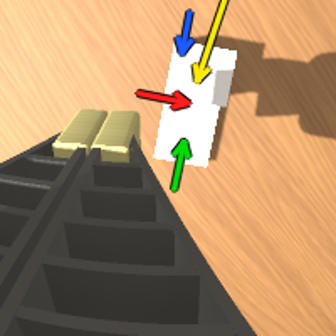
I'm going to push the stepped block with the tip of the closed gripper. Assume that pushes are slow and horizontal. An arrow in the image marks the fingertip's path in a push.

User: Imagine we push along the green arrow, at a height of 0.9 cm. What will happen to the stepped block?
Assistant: It slides along with almost no turn.
